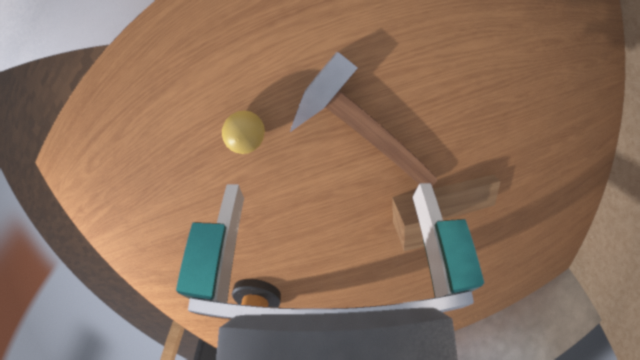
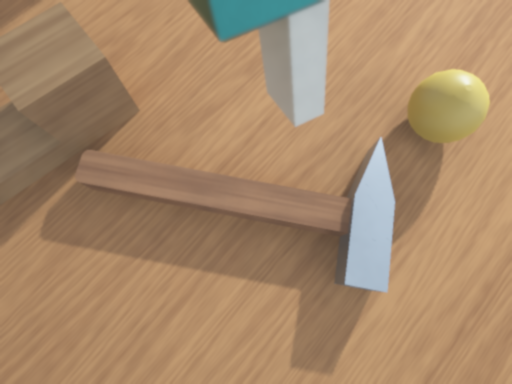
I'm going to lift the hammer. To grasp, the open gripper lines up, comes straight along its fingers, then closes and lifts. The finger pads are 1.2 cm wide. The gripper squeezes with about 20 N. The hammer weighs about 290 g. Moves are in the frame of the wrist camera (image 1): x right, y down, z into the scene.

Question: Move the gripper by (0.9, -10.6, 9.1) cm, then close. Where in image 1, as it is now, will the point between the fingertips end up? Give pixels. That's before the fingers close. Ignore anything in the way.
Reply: (335, 72)

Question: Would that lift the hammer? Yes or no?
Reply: Yes

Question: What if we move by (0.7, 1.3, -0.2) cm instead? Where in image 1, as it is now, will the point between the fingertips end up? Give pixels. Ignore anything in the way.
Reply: (344, 218)

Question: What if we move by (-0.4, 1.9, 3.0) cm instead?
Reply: (321, 219)
